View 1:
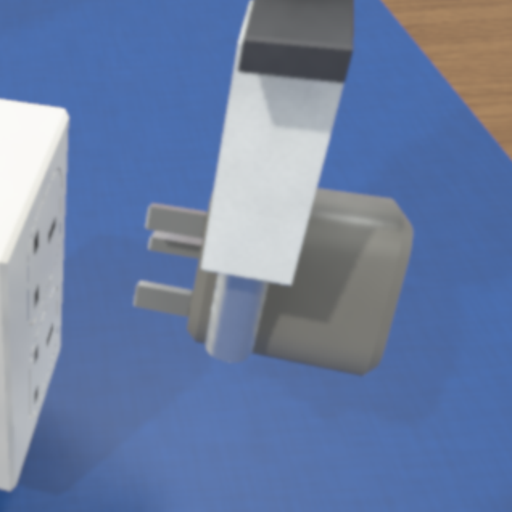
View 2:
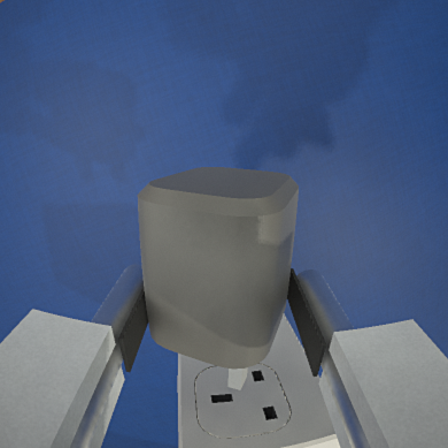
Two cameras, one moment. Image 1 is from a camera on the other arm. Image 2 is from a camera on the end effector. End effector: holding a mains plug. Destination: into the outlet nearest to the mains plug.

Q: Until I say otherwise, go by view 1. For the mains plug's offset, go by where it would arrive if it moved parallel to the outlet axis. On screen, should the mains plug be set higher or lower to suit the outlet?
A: lower
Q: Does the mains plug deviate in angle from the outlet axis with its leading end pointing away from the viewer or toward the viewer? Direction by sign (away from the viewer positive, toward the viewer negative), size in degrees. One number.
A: 3
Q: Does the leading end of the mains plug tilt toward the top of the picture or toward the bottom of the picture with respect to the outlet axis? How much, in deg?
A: down, 1°
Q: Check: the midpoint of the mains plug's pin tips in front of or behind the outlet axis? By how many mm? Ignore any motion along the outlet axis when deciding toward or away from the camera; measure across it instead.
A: behind, 4 mm
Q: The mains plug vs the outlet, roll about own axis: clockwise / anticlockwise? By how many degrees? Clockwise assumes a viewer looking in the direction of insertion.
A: clockwise, 28°
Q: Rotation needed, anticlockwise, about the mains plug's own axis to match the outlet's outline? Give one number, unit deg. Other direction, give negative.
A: 28
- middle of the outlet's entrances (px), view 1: (45, 247)
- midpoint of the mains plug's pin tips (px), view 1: (147, 246)
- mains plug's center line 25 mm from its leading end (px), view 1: (239, 262)
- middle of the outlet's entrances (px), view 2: (240, 396)
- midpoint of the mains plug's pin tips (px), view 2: (222, 353)
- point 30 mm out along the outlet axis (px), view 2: (241, 345)
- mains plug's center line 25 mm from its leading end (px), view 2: (223, 297)
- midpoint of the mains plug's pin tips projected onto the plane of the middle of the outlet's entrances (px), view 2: (223, 400)
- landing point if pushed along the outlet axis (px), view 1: (51, 228)
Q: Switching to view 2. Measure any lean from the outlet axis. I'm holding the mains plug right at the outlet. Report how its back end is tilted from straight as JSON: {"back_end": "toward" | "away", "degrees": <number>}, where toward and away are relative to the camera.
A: {"back_end": "toward", "degrees": 2}
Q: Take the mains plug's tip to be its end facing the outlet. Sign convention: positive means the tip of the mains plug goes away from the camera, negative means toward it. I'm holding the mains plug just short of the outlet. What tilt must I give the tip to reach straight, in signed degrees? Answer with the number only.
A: -2
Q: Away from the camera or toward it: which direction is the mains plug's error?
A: Toward the camera.
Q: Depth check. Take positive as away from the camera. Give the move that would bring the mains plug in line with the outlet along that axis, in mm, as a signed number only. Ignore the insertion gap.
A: +2
